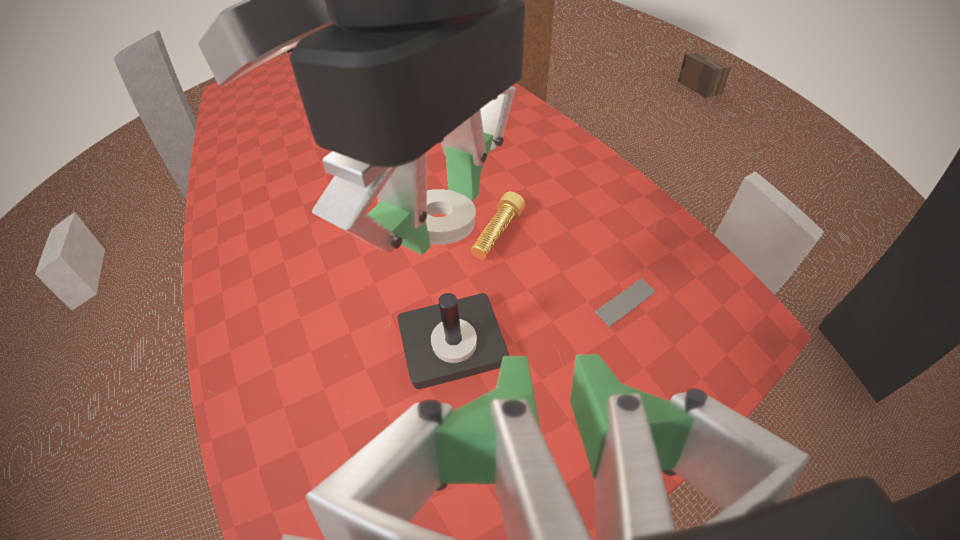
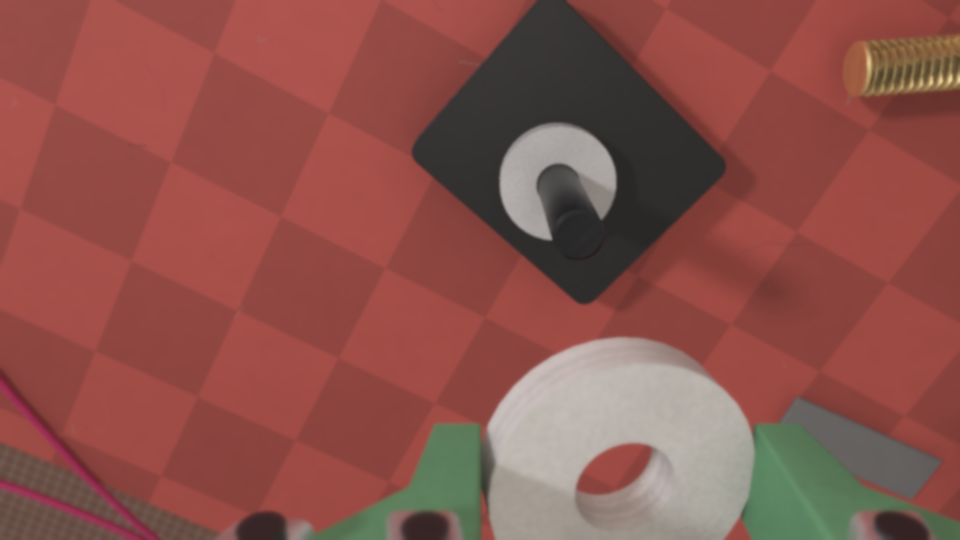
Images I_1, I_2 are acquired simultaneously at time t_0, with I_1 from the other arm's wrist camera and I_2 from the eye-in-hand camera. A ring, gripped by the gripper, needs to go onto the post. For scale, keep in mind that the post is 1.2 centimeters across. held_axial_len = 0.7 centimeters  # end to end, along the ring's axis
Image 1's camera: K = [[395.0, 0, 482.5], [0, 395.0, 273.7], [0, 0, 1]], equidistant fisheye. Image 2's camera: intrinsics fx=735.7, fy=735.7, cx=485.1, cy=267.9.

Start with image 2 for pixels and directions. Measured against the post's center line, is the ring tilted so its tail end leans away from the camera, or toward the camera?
away

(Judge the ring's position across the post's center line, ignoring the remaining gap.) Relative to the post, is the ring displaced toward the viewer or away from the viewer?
Away from the viewer

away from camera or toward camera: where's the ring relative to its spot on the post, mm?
away from camera, 4.1 mm

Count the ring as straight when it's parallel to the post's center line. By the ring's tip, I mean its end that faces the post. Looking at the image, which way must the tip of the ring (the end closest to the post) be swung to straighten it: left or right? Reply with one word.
right

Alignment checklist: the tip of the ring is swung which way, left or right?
left
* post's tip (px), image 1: (447,299)
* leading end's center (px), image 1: (438,221)
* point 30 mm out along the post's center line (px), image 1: (443,270)
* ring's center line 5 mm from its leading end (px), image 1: (438,213)
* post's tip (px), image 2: (578,236)
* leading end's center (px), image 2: (606,454)
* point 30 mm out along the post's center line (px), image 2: (598,283)
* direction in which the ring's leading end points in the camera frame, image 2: [-0.17, -0.33, 0.93]
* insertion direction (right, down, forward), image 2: [0.00, -0.34, 0.94]
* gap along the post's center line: 75.8 mm
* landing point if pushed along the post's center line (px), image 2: (554,262)
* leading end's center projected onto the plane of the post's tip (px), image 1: (451,310)
